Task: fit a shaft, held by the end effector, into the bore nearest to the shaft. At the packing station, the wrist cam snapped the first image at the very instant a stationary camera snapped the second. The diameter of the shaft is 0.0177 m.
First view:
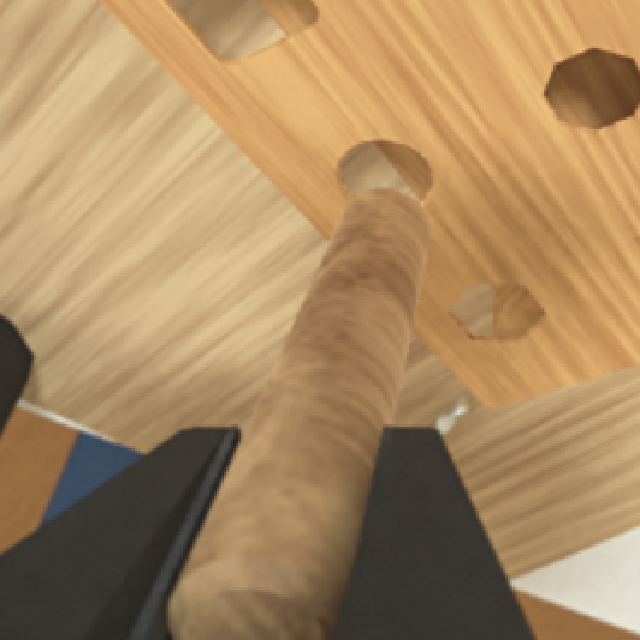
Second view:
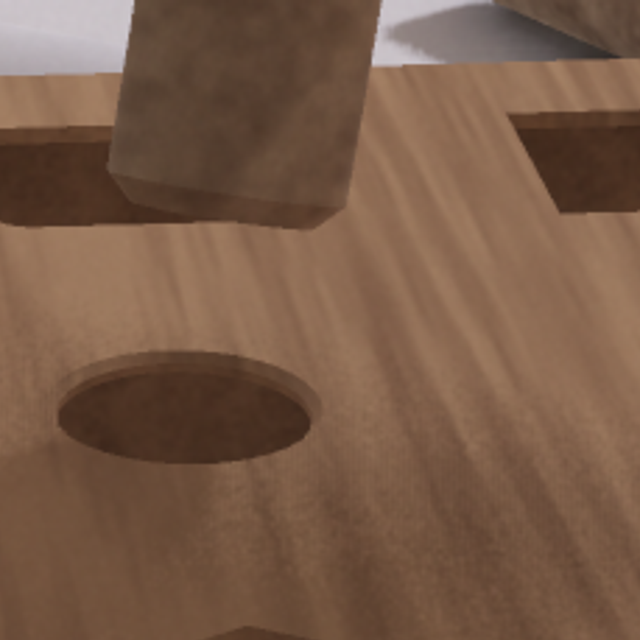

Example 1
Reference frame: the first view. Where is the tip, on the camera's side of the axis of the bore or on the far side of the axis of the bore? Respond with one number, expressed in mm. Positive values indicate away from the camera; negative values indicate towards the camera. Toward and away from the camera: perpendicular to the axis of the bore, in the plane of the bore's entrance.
-1.5
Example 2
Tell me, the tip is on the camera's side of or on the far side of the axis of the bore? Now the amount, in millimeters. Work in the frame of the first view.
Camera's side, 1.5 mm
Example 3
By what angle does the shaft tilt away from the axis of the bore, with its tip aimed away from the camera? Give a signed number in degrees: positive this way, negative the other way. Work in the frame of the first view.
+19
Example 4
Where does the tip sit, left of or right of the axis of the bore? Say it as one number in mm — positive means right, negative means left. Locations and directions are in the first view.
+1.7
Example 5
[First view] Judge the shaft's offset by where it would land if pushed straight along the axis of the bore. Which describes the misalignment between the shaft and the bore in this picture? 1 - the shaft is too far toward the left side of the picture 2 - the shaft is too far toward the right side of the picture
2
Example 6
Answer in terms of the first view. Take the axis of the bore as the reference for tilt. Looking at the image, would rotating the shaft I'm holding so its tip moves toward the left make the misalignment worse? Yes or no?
No
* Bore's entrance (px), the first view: (386, 179)
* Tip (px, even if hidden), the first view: (386, 226)
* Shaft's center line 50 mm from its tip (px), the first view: (341, 368)
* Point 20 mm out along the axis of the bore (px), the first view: (373, 247)
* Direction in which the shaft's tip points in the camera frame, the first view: [0.00, -0.42, 0.91]
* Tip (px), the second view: (221, 214)
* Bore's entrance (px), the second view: (184, 405)
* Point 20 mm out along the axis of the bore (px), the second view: (192, 154)
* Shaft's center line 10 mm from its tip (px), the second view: (244, 78)
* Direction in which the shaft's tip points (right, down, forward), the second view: [-0.14, 0.97, 0.18]
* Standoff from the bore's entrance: 15.3 mm
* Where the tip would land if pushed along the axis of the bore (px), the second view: (214, 404)
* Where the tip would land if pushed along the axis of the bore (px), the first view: (395, 175)
